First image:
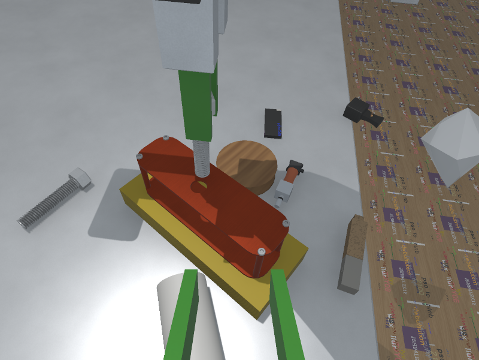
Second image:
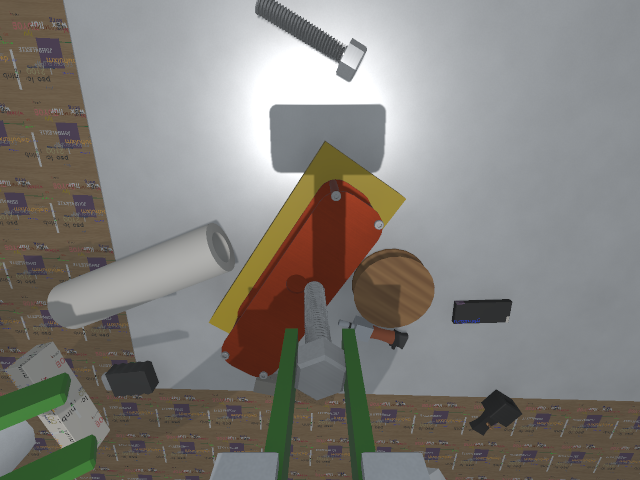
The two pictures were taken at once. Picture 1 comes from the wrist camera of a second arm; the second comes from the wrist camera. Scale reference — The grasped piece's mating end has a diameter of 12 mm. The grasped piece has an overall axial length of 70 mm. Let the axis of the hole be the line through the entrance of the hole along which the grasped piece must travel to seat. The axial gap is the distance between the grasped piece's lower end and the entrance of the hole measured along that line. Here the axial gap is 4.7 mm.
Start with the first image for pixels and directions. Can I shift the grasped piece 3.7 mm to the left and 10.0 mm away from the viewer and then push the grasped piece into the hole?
Not yet. That move goes the wrong way. Swing the grasped piece's rear end 3° toward the viewer, pivoting on its tip. Move the grasped piece 3.7 mm to the left and 10.0 mm toward the viewer. Then slide it straight in.
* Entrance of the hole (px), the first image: (198, 186)
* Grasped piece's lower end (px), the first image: (202, 172)
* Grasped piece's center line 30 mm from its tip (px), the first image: (201, 144)
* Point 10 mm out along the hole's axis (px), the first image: (198, 178)
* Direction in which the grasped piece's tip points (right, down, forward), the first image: [-0.04, 0.65, 0.76]
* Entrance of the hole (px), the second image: (296, 284)
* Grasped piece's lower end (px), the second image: (314, 289)
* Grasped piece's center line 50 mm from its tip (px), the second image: (318, 345)
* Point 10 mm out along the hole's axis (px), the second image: (295, 292)
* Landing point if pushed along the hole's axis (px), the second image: (314, 286)
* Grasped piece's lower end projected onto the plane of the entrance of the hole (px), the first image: (202, 175)
